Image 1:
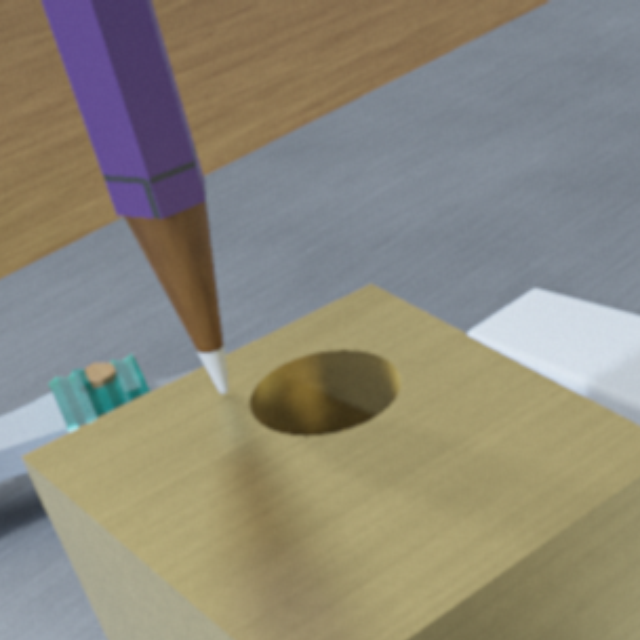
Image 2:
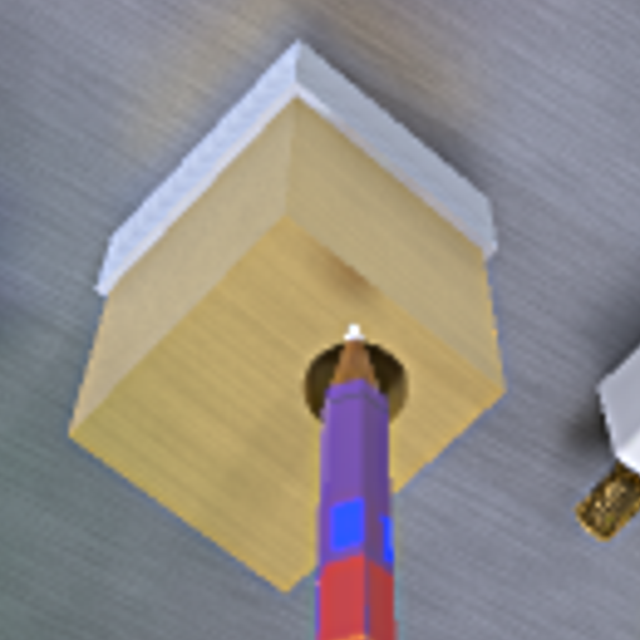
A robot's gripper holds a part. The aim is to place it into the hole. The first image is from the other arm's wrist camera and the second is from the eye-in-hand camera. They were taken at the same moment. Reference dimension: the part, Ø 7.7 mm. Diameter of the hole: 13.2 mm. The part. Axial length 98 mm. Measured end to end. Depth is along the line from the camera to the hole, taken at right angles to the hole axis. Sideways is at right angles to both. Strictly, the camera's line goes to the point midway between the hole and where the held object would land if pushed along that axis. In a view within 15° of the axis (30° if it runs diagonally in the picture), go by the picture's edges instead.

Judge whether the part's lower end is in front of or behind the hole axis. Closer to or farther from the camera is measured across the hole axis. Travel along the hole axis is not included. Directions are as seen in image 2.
In front

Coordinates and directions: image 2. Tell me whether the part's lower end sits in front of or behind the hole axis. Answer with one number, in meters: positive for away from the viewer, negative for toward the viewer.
-0.0089

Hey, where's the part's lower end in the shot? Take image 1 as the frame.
(224, 390)

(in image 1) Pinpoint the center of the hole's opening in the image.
(326, 391)

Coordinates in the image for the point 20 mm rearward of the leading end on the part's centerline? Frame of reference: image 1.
(155, 178)

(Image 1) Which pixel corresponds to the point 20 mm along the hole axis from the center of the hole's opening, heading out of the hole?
(271, 179)

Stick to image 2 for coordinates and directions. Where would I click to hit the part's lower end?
(354, 326)

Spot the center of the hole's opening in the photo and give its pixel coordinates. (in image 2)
(356, 388)

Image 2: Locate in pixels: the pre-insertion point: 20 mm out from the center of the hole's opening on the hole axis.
(356, 480)

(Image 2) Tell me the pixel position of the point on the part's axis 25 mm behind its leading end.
(354, 440)

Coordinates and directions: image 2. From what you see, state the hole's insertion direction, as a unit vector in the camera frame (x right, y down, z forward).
[0.00, -0.39, 0.92]

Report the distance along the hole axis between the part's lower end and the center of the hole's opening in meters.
0.0004 m

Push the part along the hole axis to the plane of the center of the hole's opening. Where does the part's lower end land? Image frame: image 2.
(354, 325)

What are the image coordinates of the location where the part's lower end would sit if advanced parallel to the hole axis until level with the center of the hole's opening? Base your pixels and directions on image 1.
(225, 394)

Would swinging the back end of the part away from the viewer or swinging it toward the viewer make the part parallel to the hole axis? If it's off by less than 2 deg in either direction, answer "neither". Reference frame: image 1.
neither
